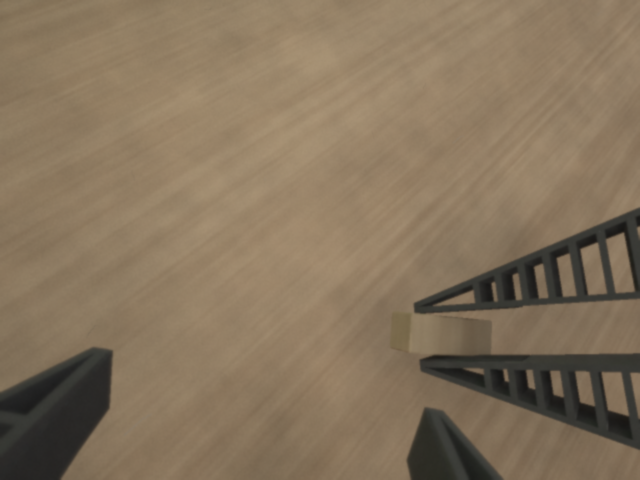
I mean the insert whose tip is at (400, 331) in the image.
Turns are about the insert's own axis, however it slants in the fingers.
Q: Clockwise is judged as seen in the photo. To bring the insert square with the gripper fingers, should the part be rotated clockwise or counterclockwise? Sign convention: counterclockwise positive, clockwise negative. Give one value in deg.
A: 5

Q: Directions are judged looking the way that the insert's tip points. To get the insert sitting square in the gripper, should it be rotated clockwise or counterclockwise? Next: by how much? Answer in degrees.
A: 5 degrees clockwise

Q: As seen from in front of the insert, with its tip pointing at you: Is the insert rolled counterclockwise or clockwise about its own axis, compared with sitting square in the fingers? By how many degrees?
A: 5 degrees clockwise
